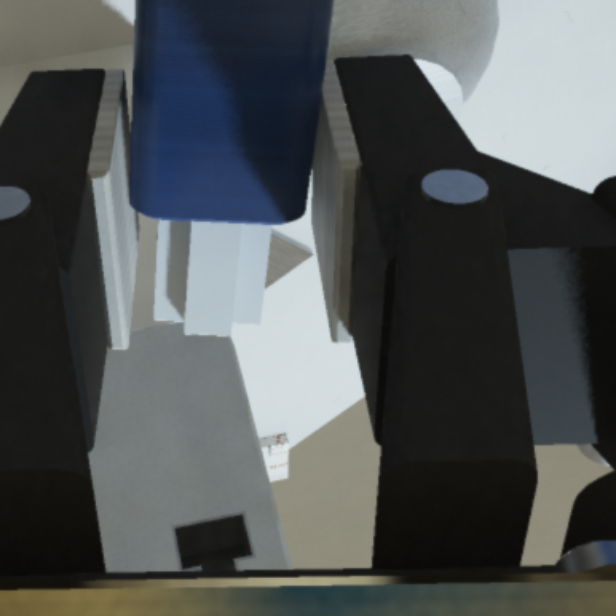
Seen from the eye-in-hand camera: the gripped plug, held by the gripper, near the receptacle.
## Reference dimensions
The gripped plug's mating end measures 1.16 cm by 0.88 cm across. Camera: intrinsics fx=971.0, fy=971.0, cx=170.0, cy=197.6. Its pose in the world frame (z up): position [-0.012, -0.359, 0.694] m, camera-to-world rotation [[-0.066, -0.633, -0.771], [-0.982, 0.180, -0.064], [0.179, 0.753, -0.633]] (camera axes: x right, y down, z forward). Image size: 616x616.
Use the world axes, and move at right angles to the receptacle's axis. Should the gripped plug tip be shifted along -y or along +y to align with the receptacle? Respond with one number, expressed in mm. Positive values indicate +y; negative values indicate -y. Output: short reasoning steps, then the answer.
Move right ≈ -1.6 mm, along [0.00, -0.99, 0.13]
Move to the far side ≈ 1.9 mm, along [0.00, -0.13, -0.99]
y: -1.6 × -0.99 + 1.9 × -0.13 = 1.3 mm
Answer: 1.3
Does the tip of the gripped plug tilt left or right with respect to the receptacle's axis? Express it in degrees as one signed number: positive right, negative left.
-7
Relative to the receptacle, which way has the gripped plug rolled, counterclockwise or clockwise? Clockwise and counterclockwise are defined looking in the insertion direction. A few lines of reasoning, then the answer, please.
Across its tip, its midline runs from [154, 303] to [258, 308]
Matched to the receptacle, that would run from [154, 309] to [256, 302]
So it's rolled about 11° clockwise
Answer: clockwise
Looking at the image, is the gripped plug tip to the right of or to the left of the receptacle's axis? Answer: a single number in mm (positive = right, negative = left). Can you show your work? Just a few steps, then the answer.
Tip at [206, 306], receptacle at [213, 541]
Gap along the axis ≈ 78.0 mm
Pushed straight in, it lands at [223, 552]
Its miss has a component of 9.3 px right
Scale that way ≈ 5.74 px/mm
Offset = 9.3 / 5.74 = 1.6 mm
Answer: 1.6
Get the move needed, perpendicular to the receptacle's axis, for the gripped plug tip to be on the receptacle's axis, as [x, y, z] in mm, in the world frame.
[0.0, 1.3, -2.1]
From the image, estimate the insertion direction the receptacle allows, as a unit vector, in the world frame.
[-1.00, 0.00, 0.00]
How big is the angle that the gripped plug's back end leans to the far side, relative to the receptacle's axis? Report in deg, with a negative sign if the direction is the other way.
21
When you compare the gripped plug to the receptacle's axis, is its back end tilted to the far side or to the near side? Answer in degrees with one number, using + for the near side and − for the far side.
-21
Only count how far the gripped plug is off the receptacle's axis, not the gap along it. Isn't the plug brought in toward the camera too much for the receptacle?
Yes
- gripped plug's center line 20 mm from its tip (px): [219, 145]
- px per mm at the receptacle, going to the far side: 5.7
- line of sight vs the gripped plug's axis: 54°
